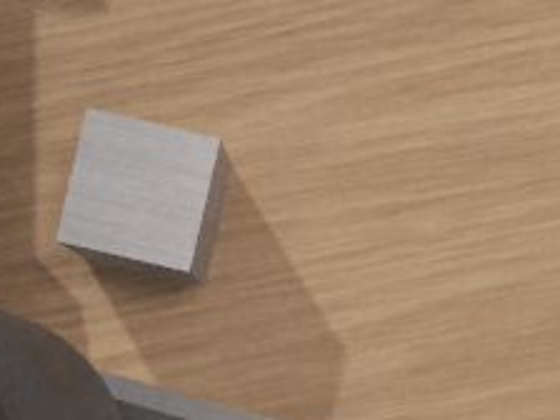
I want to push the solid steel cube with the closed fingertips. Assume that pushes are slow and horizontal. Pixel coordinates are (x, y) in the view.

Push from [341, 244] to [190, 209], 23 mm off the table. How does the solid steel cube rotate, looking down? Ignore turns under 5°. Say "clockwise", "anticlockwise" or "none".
none
